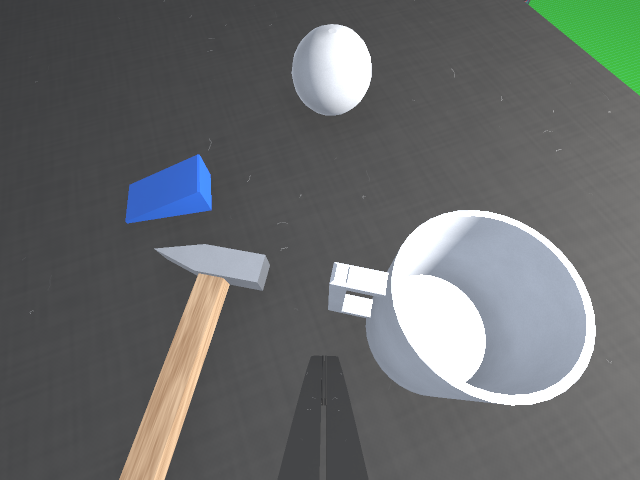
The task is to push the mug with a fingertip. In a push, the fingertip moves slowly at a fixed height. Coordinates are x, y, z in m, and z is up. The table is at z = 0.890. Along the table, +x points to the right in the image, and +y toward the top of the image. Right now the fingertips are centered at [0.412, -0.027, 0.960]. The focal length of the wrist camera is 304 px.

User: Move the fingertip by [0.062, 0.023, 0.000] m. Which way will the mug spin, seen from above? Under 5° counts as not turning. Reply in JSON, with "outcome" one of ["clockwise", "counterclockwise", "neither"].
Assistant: {"outcome": "neither"}

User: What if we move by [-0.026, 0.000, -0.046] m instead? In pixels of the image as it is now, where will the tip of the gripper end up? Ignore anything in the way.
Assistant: [281, 364]

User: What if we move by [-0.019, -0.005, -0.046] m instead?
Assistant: [293, 374]

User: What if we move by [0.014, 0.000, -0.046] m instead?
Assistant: [347, 364]

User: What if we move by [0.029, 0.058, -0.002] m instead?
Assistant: [375, 247]
